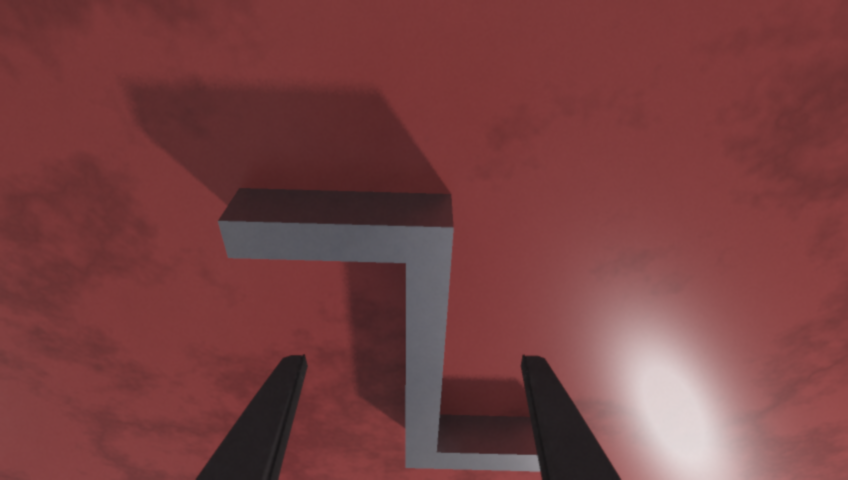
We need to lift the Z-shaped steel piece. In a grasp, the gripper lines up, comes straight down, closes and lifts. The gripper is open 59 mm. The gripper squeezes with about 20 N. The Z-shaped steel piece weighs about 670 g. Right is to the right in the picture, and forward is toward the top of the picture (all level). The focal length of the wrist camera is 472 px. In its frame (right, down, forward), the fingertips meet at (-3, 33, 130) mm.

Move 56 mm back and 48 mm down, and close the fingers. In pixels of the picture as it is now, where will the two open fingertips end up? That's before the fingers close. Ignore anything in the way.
(349, 355) and (487, 355)

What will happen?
It's held firmly, and lifts cleanly.
